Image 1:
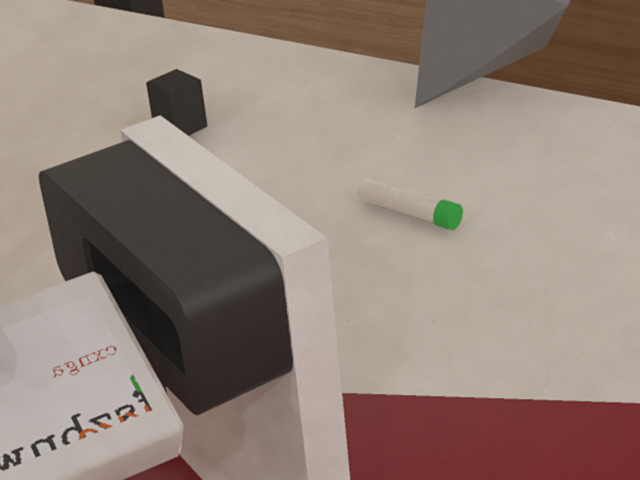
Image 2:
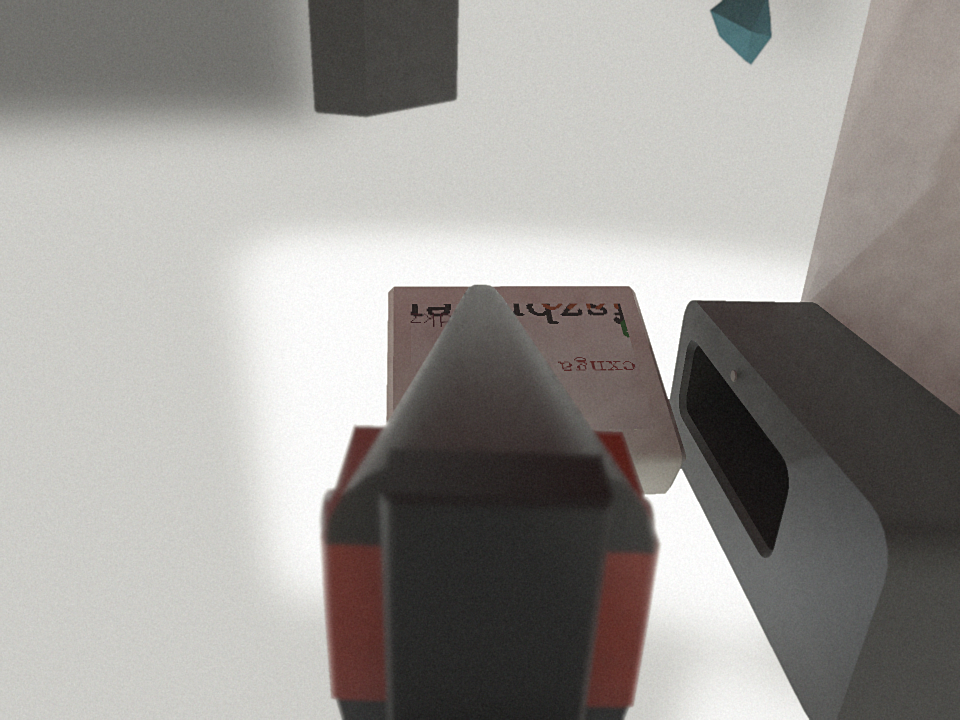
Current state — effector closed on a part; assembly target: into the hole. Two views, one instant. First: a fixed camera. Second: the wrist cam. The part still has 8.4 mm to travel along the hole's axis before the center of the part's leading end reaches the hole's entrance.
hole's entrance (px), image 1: [131, 307]
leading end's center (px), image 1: [140, 360]
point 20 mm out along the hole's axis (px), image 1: [58, 337]
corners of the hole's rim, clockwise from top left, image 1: [83, 238], [175, 326], [184, 381], [93, 290]
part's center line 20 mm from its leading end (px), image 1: [60, 391]
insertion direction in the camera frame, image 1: [0.83, -0.35, 0.43]
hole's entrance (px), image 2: [723, 433]
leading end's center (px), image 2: [651, 382]
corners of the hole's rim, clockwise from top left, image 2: [690, 340], [788, 473], [766, 558], [678, 407]
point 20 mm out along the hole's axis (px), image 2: [618, 432]
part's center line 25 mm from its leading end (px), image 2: [536, 384]
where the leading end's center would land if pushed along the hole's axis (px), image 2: [690, 383]
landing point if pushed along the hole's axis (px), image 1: [171, 346]
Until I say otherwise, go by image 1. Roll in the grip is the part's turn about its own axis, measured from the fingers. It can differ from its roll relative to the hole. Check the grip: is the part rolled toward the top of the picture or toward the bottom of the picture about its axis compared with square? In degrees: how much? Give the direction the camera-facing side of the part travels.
23.8 deg down
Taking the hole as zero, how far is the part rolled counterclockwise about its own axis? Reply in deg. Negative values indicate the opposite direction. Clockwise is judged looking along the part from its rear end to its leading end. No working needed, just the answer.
-23.8
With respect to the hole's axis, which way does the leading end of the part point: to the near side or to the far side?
near side
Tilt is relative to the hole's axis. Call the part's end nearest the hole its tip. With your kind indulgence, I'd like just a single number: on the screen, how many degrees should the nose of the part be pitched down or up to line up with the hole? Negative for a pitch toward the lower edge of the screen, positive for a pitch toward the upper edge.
+2.2°
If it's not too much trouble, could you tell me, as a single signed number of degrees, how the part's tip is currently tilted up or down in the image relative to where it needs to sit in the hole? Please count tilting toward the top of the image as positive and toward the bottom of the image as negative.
-2.2°
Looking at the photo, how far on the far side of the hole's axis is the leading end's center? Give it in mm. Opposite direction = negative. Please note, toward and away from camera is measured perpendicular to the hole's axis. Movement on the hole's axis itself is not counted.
-16.8
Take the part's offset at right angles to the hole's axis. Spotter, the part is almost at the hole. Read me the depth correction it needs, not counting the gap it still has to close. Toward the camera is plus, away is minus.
-16.8 mm
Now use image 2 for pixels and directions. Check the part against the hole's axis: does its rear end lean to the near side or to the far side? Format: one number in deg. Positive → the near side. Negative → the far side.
3.2
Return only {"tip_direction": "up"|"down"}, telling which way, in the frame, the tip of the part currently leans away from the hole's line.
{"tip_direction": "up"}
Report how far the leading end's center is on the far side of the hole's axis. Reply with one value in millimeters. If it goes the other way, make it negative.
18.4
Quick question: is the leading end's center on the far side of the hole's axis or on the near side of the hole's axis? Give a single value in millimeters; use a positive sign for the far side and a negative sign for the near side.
18.4
